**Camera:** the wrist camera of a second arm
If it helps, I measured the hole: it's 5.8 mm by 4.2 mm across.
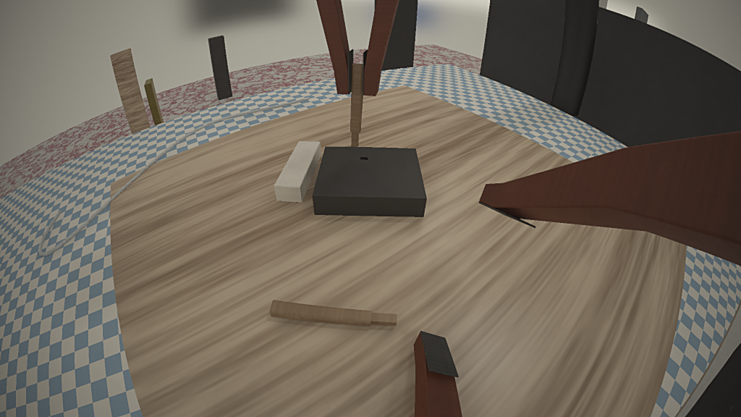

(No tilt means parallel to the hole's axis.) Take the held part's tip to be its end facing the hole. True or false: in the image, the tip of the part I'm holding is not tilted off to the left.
False

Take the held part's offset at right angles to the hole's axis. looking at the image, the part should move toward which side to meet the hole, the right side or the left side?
the right side

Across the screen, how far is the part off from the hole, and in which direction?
7.4 mm to the left

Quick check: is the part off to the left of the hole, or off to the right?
It's off to the left.
